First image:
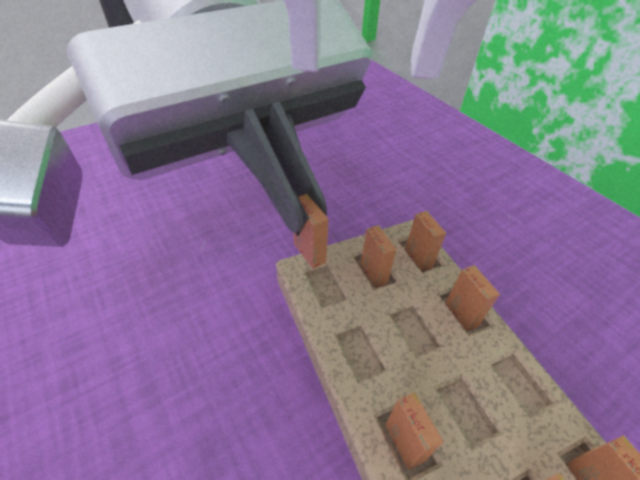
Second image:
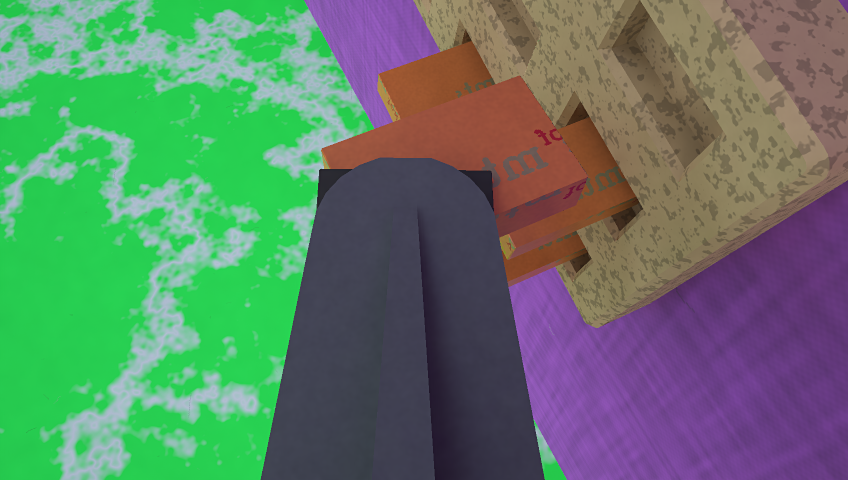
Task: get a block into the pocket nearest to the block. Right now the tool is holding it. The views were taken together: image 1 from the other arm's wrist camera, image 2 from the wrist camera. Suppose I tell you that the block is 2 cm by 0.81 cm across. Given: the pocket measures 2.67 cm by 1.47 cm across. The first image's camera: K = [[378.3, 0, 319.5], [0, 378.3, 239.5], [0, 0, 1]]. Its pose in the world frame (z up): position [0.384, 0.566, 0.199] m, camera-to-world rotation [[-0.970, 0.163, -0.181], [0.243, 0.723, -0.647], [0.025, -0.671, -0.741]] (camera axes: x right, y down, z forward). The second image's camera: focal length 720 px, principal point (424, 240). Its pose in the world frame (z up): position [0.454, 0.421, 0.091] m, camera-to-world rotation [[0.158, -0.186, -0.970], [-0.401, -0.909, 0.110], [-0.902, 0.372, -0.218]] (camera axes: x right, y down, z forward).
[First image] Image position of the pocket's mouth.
(325, 283)
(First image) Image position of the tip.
(309, 253)
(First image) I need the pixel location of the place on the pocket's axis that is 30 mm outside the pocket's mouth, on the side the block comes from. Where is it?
(327, 250)
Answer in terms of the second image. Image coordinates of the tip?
(548, 139)
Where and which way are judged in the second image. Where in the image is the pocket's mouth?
(655, 88)
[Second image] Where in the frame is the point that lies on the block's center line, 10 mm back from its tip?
(490, 162)
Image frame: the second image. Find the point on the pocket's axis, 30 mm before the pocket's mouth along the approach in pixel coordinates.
(502, 148)
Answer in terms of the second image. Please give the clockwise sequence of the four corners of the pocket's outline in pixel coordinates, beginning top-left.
(633, 0), (717, 133), (677, 171), (604, 51)
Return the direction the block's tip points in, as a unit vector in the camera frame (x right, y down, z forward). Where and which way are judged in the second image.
[0.90, -0.37, 0.22]
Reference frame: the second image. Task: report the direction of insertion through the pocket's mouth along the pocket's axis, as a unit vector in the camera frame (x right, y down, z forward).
[0.90, -0.37, 0.22]
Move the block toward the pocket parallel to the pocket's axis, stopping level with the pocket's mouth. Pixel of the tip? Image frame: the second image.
(690, 83)
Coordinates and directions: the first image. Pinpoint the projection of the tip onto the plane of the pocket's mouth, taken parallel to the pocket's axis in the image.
(309, 282)
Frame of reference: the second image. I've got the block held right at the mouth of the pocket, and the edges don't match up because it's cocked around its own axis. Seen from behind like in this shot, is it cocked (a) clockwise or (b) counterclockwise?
b
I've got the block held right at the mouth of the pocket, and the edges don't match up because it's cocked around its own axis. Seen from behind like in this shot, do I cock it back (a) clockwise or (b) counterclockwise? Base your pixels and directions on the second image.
a
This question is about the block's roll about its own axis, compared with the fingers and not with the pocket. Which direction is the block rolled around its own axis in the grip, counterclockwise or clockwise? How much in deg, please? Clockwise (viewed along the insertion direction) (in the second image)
0°
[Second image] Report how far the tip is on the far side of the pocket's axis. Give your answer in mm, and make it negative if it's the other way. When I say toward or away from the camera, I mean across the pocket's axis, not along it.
-9.3
